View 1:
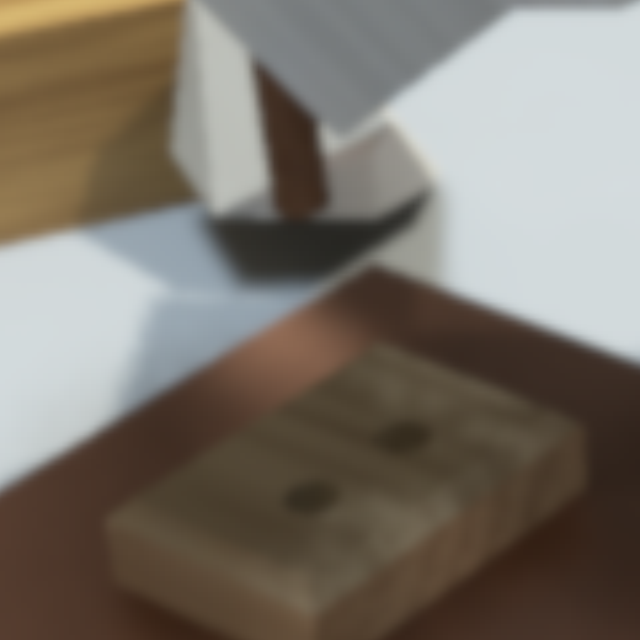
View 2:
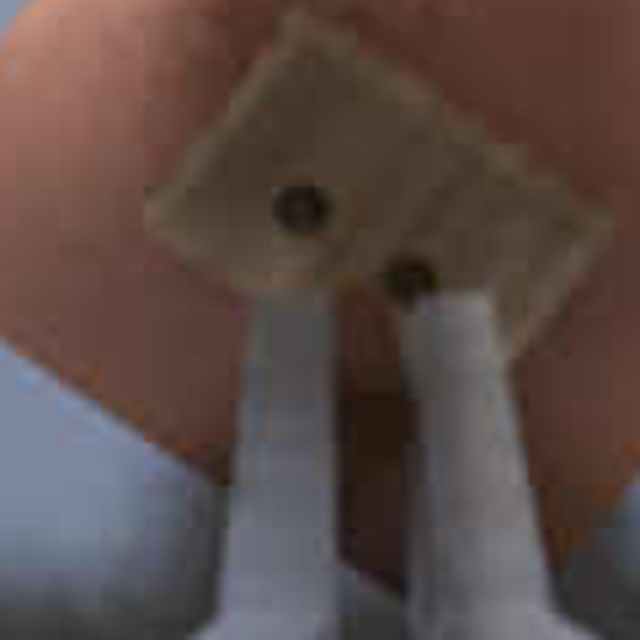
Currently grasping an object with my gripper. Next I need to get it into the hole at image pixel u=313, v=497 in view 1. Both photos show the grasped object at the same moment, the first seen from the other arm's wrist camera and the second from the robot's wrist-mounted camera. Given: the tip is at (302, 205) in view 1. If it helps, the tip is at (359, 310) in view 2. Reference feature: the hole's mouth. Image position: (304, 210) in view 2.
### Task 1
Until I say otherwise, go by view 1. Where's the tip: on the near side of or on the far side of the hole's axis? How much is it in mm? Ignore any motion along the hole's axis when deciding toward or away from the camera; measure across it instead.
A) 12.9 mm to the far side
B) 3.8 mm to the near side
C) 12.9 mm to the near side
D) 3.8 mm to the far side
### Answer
D
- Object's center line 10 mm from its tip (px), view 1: (286, 100)
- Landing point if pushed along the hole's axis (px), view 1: (332, 471)
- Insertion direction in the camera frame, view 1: [0.05, 0.88, 0.47]
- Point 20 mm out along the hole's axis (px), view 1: (290, 302)
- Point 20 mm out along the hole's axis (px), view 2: (303, 270)
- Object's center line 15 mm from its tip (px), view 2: (367, 367)
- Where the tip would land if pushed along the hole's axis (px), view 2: (349, 222)
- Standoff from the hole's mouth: 27.3 mm
